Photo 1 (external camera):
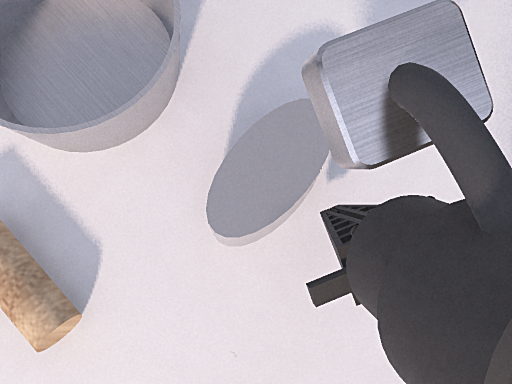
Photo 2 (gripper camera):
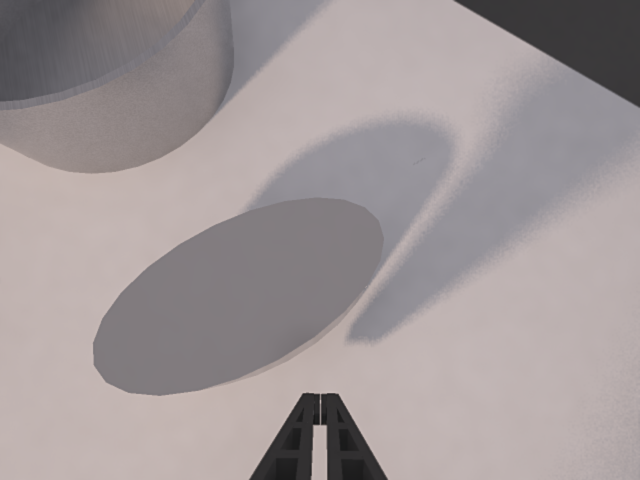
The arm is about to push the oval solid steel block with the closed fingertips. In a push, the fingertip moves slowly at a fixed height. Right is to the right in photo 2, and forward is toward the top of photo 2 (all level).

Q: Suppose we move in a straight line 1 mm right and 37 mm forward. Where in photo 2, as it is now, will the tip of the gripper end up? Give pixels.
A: (322, 297)

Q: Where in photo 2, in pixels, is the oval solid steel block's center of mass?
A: (253, 298)

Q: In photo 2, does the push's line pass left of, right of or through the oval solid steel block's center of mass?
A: Right of it

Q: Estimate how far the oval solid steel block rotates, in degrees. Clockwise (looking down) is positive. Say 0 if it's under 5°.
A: -21
